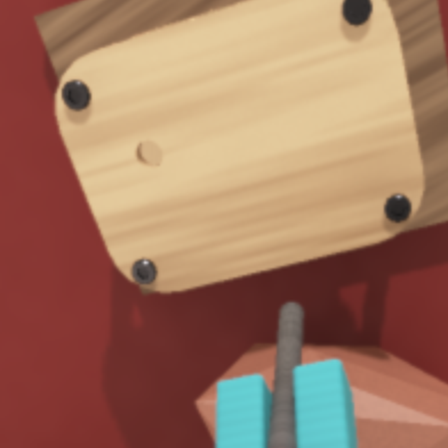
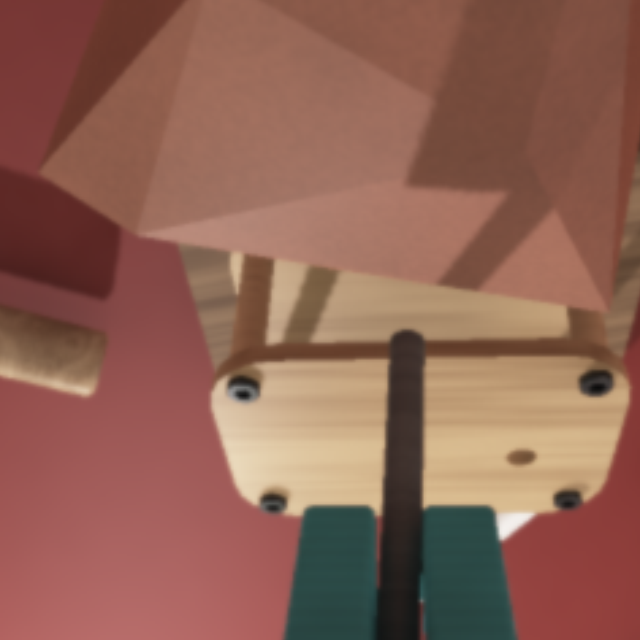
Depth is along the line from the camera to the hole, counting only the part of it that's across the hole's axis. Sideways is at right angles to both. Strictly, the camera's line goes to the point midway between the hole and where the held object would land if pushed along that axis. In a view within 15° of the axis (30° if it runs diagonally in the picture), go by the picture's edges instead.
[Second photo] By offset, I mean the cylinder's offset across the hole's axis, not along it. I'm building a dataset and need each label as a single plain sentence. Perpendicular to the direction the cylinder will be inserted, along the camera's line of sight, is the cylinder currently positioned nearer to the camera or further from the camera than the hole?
It is positioned nearer to the camera.

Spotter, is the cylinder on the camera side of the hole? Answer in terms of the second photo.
Yes

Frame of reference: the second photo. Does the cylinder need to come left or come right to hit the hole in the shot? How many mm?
Right, 14.7 mm

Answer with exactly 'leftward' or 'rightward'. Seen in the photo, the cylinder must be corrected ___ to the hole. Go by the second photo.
rightward

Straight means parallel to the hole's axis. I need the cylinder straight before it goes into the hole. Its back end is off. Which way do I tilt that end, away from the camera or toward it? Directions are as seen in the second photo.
Away from the camera.

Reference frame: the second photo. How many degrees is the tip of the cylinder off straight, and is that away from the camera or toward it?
5°, away from the camera

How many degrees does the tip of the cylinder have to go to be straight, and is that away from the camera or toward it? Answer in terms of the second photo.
5°, toward the camera

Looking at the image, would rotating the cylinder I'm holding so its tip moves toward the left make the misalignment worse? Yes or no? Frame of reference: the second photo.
No

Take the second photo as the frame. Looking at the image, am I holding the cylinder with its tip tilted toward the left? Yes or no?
No

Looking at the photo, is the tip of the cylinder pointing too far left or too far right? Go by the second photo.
It's pointing too far right.
